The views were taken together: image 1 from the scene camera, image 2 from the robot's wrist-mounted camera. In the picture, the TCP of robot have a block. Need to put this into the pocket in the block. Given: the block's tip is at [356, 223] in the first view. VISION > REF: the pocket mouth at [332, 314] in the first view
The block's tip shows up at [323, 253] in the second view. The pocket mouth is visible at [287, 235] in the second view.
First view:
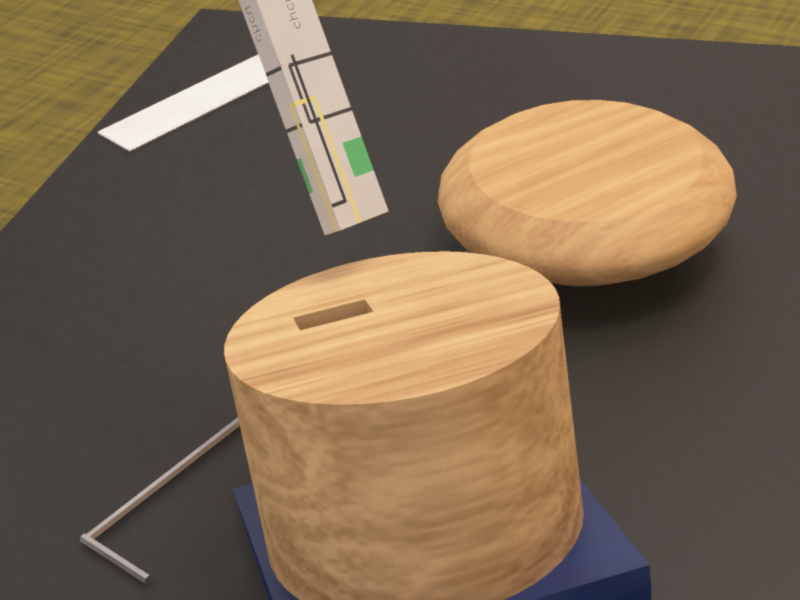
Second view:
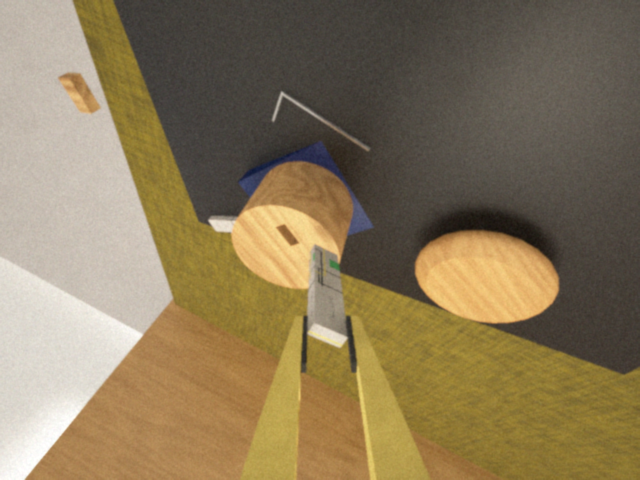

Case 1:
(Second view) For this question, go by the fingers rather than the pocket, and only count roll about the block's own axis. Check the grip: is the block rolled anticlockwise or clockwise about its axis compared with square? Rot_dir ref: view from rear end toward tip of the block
clockwise

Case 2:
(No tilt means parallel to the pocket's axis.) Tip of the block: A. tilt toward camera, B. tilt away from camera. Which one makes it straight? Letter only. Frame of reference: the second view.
A

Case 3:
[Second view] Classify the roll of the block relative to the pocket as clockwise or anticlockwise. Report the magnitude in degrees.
anticlockwise, 31°

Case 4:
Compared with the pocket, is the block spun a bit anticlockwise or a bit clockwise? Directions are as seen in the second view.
anticlockwise

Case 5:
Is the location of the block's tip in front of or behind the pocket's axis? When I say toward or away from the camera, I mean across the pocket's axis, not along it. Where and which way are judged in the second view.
in front

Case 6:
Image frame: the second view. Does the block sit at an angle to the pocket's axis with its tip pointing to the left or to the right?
left

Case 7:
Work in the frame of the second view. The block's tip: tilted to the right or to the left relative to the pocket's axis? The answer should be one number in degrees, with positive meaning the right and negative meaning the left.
-8

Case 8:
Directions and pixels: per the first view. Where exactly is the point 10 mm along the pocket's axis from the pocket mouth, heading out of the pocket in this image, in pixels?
[326, 281]

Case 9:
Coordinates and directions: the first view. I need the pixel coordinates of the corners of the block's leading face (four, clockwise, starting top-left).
[324, 235], [372, 216], [388, 211], [340, 230]

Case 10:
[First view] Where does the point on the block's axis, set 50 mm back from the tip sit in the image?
[296, 59]

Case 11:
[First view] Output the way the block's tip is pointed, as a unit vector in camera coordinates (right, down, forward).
[0.34, 0.94, 0.09]

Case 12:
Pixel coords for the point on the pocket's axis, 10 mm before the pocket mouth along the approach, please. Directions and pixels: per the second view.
[283, 243]

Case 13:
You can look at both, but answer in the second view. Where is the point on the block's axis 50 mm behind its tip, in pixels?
[325, 292]

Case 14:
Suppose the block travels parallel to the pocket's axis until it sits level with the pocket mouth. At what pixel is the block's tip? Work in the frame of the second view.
[327, 240]

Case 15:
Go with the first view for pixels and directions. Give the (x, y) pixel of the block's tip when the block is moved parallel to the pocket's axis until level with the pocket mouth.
[364, 266]
